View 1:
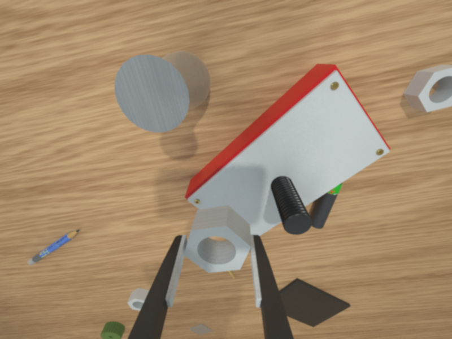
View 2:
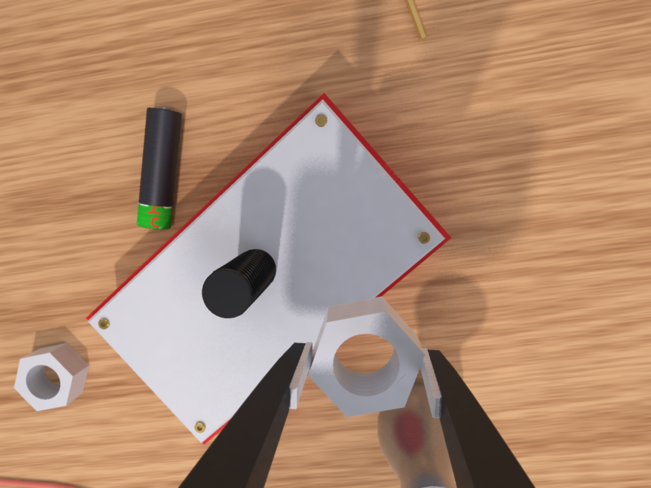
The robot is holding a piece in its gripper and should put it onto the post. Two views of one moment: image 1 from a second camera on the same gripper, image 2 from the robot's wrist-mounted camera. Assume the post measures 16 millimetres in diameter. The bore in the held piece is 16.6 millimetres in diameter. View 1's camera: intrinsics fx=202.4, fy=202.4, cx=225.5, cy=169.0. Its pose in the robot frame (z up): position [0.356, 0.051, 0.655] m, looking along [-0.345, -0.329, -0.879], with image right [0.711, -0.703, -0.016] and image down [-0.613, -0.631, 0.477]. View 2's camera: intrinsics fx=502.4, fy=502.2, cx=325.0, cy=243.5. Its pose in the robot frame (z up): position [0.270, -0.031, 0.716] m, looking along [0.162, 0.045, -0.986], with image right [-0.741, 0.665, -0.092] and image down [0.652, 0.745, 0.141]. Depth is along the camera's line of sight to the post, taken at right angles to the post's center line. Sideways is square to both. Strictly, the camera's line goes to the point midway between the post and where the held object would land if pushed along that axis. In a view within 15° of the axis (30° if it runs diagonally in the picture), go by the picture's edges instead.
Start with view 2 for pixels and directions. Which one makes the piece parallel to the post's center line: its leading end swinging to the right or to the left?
Right
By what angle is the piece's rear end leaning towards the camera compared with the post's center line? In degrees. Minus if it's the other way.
0
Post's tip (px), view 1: (297, 225)
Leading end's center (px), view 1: (219, 228)
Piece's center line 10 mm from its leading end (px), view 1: (217, 244)
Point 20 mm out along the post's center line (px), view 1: (310, 256)
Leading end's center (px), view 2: (364, 345)
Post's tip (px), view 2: (226, 294)
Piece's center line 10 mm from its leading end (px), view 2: (365, 359)
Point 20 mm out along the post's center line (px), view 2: (204, 312)
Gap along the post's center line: 11.5 mm
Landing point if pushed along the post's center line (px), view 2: (364, 331)
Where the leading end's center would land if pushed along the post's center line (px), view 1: (220, 212)
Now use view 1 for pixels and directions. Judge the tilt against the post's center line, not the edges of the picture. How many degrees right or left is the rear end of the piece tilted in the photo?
3° left.
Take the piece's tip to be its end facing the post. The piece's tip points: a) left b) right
b
